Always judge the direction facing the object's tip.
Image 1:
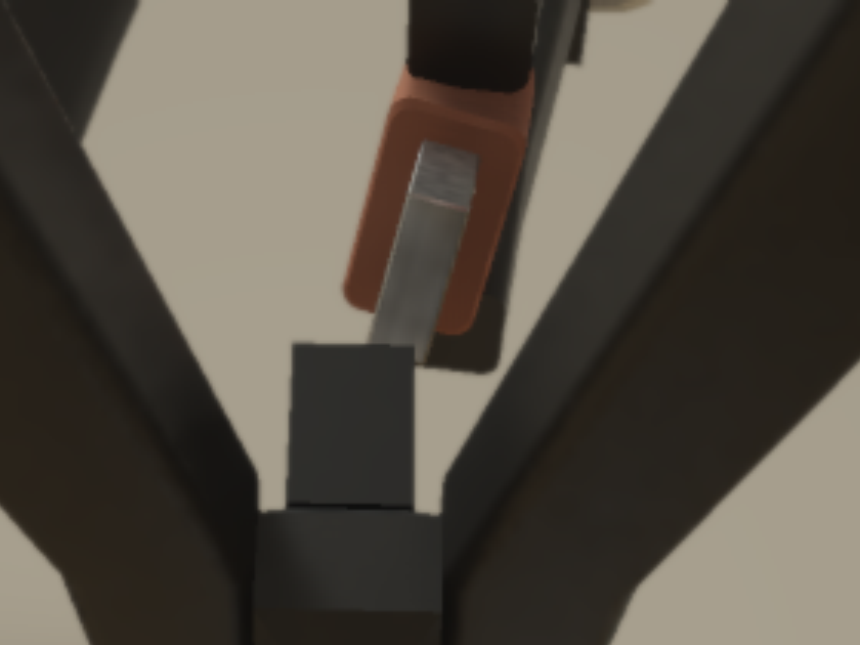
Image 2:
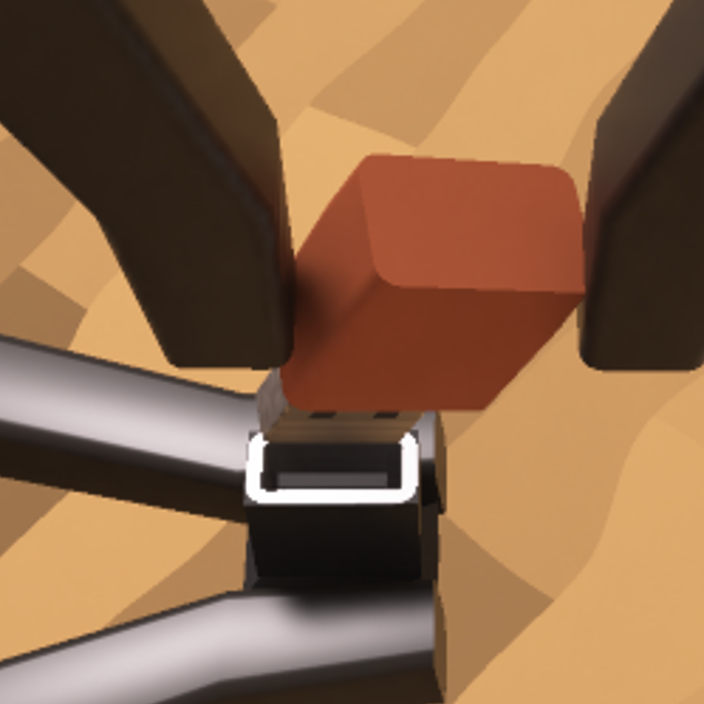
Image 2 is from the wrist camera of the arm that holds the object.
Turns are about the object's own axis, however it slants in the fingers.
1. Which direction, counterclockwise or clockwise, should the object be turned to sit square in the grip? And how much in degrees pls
Counterclockwise, 10.3°
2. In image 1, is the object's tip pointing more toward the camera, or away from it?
Toward
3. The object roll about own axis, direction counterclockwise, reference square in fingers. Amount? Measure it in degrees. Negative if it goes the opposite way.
-10.3
